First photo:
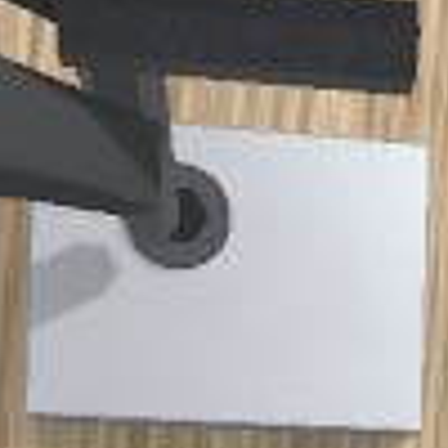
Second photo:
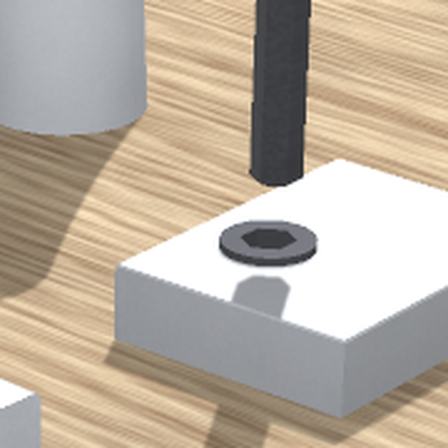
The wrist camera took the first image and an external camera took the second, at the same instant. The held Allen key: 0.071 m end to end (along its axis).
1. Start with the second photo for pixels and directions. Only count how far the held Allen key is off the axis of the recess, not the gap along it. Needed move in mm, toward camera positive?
-4 mm
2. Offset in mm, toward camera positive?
4 mm
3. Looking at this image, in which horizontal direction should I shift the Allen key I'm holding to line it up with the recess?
To the left.
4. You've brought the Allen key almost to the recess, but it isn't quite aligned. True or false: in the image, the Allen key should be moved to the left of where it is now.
True
